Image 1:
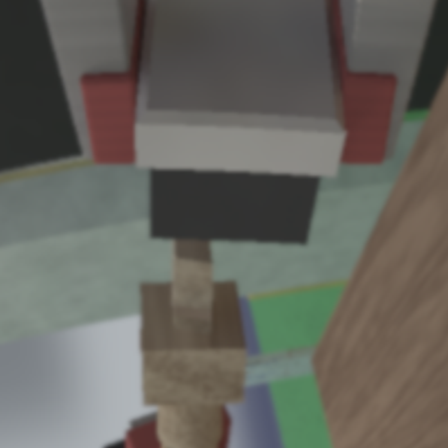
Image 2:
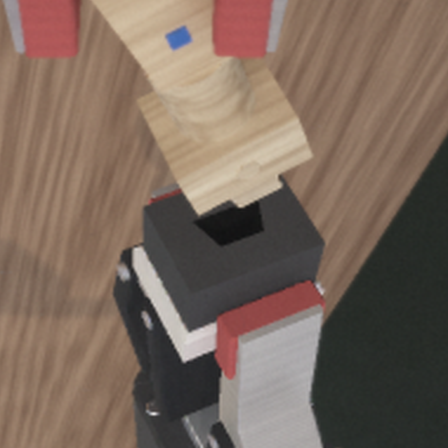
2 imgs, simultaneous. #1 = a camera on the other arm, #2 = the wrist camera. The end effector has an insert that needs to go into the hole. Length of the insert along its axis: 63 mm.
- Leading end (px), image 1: [192, 245]
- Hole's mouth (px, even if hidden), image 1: [229, 167]
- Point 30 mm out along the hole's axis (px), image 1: [218, 290]
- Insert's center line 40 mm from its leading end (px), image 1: [189, 434]
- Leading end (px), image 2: [254, 185]
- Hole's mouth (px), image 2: [234, 224]
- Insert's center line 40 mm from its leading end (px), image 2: [183, 49]
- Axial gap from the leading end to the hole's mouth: 18 mm
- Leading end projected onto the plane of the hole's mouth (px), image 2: [245, 243]
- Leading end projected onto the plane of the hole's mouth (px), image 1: [195, 166]
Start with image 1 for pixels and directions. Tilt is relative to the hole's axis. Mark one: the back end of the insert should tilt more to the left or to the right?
left
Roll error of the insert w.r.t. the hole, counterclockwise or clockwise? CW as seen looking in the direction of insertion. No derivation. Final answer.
Clockwise
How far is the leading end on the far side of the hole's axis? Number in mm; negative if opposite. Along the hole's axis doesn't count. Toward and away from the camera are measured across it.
0
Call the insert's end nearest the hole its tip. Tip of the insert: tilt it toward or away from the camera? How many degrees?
Toward, 20°
